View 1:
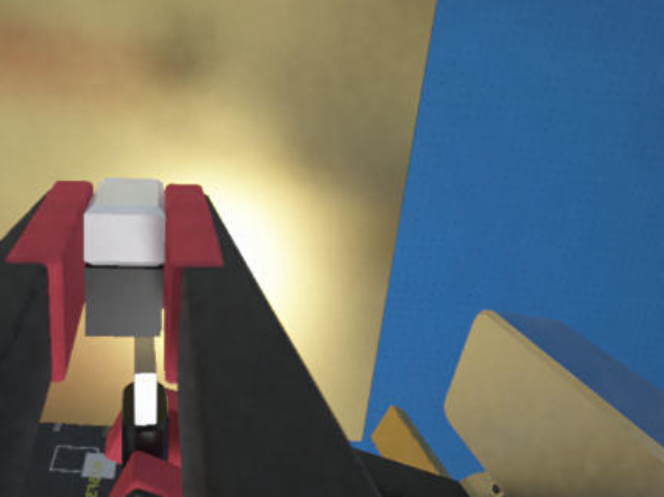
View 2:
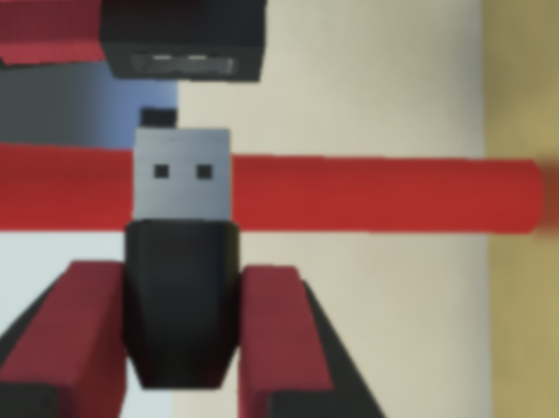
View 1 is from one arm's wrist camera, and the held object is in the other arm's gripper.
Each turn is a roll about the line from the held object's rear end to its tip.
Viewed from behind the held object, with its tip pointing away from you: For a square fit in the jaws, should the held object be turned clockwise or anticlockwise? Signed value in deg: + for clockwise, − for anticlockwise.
-3

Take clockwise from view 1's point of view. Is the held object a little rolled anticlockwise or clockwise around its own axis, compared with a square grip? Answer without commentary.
anticlockwise
